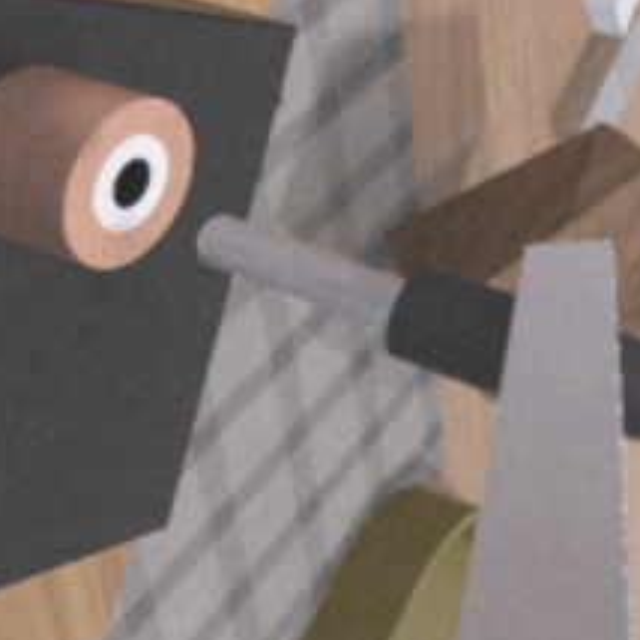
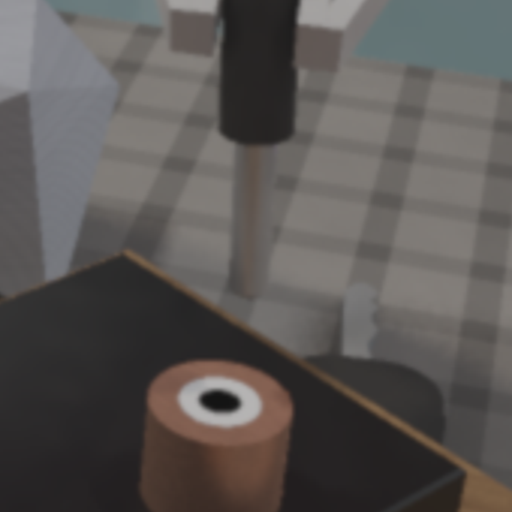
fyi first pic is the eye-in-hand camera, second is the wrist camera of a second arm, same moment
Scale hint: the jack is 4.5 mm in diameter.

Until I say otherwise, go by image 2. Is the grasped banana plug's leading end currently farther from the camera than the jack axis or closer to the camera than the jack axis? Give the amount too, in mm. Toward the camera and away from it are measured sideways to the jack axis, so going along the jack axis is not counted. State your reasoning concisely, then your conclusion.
Image 2: tip at [248, 291], jack at [220, 401]
Image 1: tip at [208, 237], jack at [131, 183]
Let g be the gap along the axis, d the offset away from image 2's camera, and s the offset to the right in image 2
s ≈ 1.6 mm
In image 2 it looks 11.1 mm out along the axis: 0.82 g + 0.57 d = 11.1
In image 1 it looks 6.7 mm out along the axis: 0.8 g - 0.35 d - 0.49 s = 6.7
Solving: g = 11.0 mm, d = 3.7 mm
Answer: farther, 3.7 mm
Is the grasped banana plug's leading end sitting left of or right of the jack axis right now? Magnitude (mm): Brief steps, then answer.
Tip at [248, 291], jack at [220, 401]
Gap along the axis ≈ 11.0 mm
Pushed straight in, it lands at [237, 382]
Its miss has a component of 15.7 px right
Scale that way ≈ 9.99 px/mm
Offset = 15.7 / 9.99 = 1.6 mm
Answer: right, 1.6 mm
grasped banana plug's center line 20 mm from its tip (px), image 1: [435, 319]
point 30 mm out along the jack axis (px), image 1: [451, 284]
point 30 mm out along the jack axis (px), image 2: [249, 135]
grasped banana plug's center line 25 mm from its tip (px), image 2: [259, 61]
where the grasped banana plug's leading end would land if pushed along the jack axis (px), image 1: [94, 199]
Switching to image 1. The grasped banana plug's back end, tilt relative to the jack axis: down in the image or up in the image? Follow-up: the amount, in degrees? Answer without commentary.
down, 2 degrees
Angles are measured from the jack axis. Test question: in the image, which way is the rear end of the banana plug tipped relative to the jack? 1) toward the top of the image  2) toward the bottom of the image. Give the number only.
2
